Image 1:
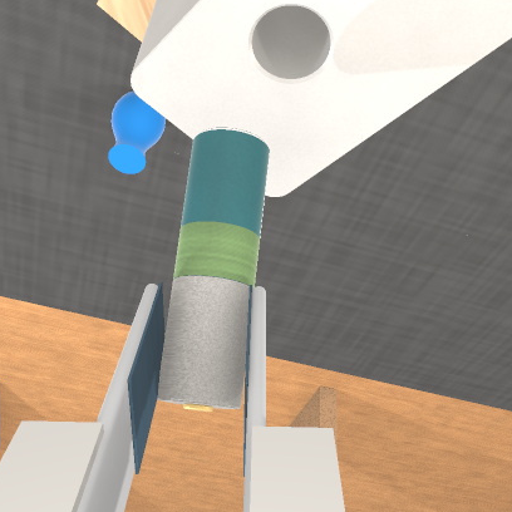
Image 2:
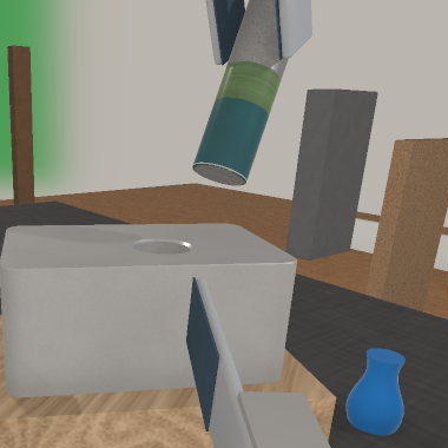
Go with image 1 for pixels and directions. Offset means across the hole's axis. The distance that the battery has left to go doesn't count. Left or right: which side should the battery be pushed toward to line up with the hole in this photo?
right
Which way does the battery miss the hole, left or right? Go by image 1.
left
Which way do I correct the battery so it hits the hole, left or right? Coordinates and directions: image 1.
right
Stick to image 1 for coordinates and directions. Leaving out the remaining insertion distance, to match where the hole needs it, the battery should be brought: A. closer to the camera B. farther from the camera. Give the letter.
A
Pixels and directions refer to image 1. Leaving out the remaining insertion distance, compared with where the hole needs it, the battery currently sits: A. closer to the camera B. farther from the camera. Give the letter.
B
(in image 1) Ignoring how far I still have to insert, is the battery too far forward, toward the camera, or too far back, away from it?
It's too far back.
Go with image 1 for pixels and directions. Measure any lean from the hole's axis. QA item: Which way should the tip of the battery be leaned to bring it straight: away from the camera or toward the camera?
The tip should be leaned 26.0° away from the camera.
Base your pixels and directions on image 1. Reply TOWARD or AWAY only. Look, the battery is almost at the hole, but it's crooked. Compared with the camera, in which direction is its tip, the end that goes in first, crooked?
TOWARD
